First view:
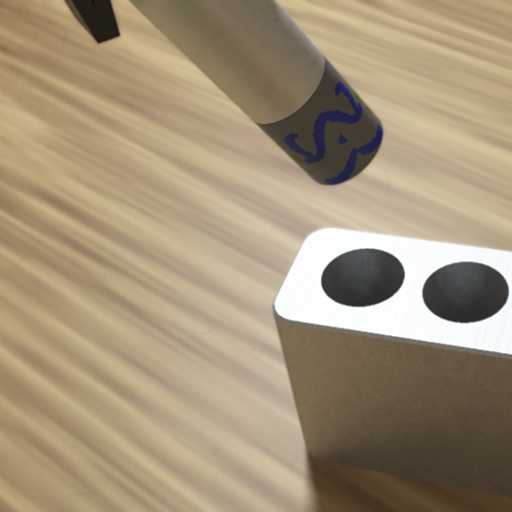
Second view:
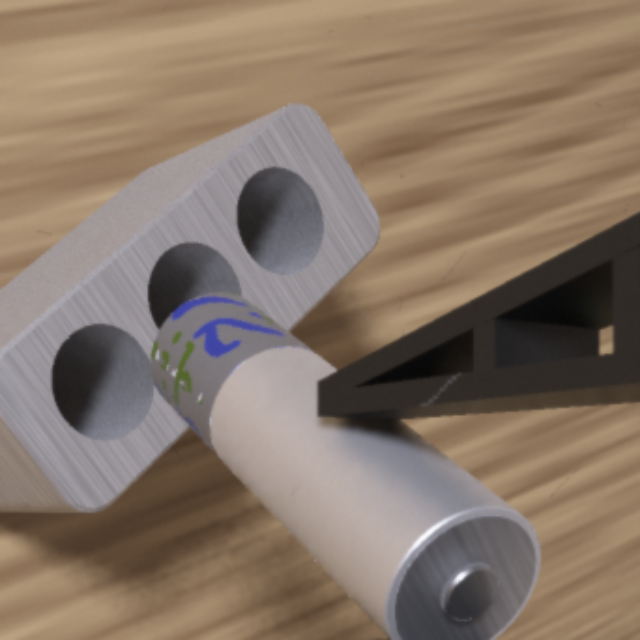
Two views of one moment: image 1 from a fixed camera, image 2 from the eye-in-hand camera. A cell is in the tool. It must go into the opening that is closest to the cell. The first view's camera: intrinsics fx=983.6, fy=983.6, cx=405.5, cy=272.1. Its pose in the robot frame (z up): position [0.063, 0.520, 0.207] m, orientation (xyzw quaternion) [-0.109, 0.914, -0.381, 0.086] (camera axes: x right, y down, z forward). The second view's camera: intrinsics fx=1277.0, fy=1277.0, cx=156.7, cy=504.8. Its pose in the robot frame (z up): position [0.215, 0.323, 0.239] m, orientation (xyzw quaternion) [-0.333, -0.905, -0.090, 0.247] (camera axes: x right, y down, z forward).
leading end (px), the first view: (345, 148)
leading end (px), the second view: (209, 353)
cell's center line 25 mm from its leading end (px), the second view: (288, 425)
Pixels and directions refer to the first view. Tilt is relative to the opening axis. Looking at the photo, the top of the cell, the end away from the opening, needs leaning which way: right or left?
right
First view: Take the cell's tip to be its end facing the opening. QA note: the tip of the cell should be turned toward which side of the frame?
Left
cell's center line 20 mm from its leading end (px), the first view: (288, 88)
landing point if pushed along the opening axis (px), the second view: (95, 375)
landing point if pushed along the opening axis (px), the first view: (363, 270)
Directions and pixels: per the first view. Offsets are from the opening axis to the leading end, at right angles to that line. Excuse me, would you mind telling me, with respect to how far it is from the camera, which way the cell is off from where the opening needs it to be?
Too far from the camera
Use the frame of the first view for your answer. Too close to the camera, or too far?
Too far.
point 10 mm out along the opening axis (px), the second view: (133, 376)
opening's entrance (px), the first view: (362, 276)
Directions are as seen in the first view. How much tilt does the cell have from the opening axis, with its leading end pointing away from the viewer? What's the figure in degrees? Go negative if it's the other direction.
8
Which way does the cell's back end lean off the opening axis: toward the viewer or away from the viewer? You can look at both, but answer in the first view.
toward
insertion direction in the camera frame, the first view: [0.07, 0.72, 0.69]
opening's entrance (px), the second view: (103, 382)
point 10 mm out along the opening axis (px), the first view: (358, 244)
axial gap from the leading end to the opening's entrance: 34.6 mm
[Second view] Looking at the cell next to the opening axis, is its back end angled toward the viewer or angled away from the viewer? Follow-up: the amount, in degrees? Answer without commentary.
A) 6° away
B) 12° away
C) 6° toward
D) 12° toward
D
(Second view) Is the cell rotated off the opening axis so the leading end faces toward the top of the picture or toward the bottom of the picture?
up
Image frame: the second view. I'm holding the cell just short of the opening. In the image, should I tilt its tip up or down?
Down
